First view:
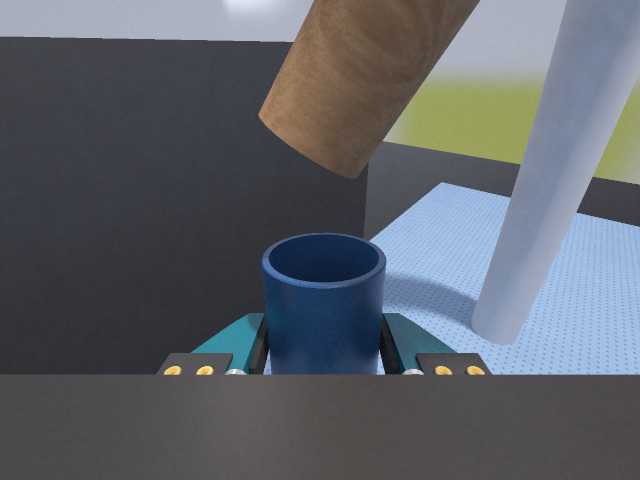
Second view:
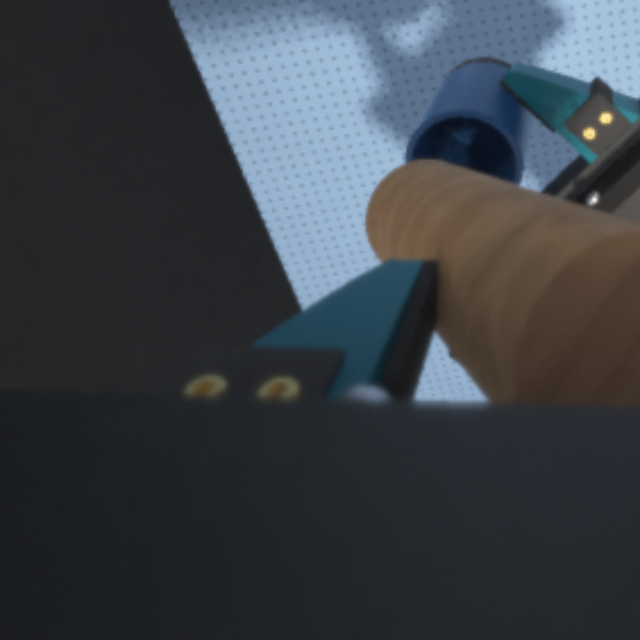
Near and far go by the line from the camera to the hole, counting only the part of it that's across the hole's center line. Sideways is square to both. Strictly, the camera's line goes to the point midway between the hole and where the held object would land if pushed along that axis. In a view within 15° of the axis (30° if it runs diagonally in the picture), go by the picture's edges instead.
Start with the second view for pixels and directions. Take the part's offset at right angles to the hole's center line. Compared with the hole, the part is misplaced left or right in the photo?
Left
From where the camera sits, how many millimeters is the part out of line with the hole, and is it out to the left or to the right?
5 mm, to the left
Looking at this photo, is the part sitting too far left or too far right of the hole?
It's sitting too far left.
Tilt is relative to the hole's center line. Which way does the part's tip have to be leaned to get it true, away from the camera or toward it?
Toward
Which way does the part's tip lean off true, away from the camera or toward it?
Away
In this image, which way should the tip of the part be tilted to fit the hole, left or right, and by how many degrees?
Right, 16 degrees
